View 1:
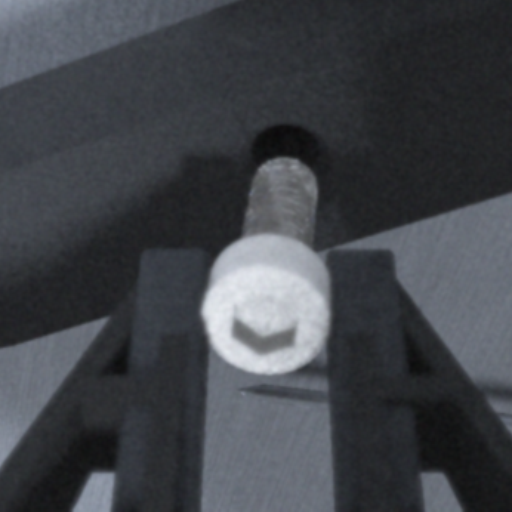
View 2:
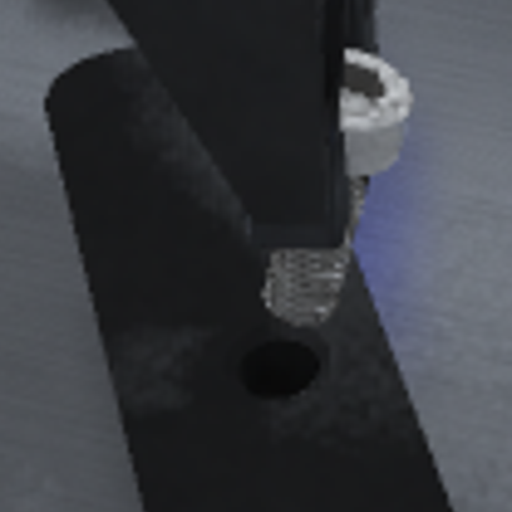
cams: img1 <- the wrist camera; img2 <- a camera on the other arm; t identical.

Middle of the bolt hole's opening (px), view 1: (285,157)
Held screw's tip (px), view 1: (284,186)
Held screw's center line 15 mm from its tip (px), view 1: (275,249)
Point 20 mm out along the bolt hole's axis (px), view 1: (287,271)
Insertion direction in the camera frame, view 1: [0.00, -0.60, 0.80]
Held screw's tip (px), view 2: (299,301)
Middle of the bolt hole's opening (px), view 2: (277,360)
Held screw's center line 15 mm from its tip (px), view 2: (325,194)
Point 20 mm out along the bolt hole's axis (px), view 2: (256,226)
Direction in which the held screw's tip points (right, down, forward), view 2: [-0.26, 0.73, 0.63]
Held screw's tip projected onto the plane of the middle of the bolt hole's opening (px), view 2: (308,360)
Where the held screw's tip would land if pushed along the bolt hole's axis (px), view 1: (284,137)

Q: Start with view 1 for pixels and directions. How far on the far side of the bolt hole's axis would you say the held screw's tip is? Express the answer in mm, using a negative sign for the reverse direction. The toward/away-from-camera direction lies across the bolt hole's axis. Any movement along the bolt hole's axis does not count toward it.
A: -3.4

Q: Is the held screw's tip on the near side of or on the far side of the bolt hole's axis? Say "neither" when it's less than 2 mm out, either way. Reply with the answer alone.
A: Near side

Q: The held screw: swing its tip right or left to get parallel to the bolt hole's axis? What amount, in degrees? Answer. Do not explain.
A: Left, 4°

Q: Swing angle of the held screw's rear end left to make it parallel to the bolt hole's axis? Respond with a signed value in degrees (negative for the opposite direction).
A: -4

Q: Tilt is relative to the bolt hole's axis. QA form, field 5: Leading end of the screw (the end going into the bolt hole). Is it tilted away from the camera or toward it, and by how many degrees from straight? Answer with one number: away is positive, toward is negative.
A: 15°

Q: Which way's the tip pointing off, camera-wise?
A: Away from the camera.

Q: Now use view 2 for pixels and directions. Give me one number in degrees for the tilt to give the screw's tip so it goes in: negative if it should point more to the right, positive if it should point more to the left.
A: -15°

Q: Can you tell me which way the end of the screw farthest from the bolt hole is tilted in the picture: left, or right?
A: Right
